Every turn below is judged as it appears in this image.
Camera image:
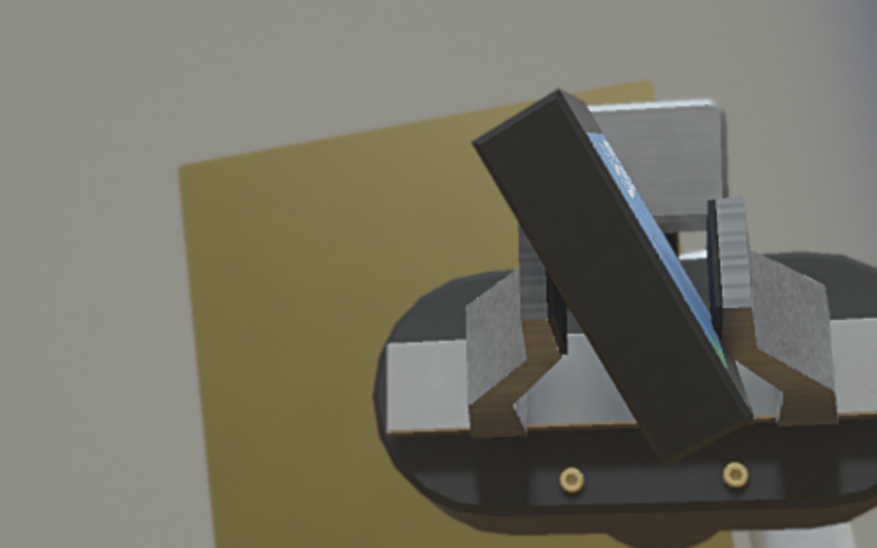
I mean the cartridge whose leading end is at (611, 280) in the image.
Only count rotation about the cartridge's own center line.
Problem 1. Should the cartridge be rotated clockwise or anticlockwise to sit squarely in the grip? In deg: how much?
27° clockwise
